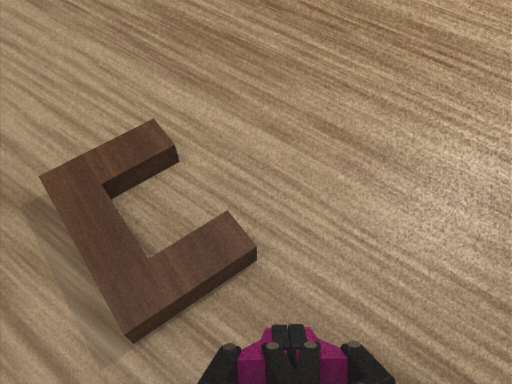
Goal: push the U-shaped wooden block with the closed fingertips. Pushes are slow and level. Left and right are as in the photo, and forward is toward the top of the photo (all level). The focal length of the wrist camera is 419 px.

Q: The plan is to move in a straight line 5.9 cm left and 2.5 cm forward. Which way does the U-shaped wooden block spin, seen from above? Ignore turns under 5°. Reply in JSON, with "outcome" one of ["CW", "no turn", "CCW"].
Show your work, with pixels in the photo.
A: The push goes from (287, 345) to (149, 285).
In the photo, it goes mostly left.
The center of mass is at (134, 223).
The push's line passes below the center of mass.
Pushing left, below the center of mass, turns it clockwise.
Answer: {"outcome": "CW"}

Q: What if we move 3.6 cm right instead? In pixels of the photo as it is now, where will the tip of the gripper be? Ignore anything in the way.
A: (377, 344)

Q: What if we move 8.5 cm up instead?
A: (304, 255)

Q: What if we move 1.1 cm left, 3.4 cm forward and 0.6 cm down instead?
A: (260, 270)
